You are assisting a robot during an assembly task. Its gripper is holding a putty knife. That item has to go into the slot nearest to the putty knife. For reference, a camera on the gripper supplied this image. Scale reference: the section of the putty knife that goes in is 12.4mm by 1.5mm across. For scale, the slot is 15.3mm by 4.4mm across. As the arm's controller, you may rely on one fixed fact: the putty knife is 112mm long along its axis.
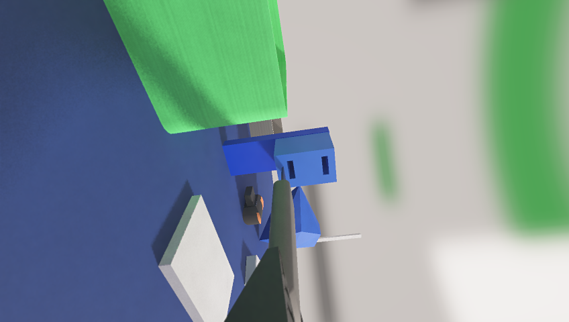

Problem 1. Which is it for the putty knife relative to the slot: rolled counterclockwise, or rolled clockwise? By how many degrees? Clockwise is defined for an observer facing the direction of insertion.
0°
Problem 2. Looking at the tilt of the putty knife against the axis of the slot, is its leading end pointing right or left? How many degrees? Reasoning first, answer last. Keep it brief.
Leading end at [283, 171]
50 mm back along its center line: [283, 209]
If it were straight, that would be at [282, 217]
The difference has a component of 1.2 px right
At about 1.81 px/mm, that's 1.2 / 1.81 = 0.7 mm
Its back end leans asin(0.7 / 50) = 1° that way, so its leading end points left
So: 1° left
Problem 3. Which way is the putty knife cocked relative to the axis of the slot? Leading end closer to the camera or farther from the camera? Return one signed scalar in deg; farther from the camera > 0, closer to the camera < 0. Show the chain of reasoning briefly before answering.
Leading end at [283, 171]
50 mm back along its center line: [283, 209]
If it were straight, that would be at [282, 217]
The difference has a component of 7.8 px closer to the camera
At about 1.41 px/mm, that's 7.8 / 1.41 = 5.5 mm
Its back end leans asin(5.5 / 50) = 6° that way, so its leading end points farther from the camera
So: 6
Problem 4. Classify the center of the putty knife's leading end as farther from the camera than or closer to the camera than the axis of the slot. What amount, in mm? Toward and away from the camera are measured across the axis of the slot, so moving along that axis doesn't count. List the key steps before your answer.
Leading end at [283, 171], slot at [291, 169]
Gap along the axis ≈ 0.6 mm
Pushed straight in, it lands at [284, 170]
Its miss has a component of 1.1 px farther from the camera
Scale that way ≈ 1.18 px/mm
Offset = 1.1 / 1.18 = 0.9 mm
So: 0.9 mm farther
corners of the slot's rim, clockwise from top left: [286, 161], [292, 160], [295, 178], [289, 179]
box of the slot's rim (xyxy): [286, 160, 295, 179]
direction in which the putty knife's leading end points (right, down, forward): [0.00, -0.38, 0.92]
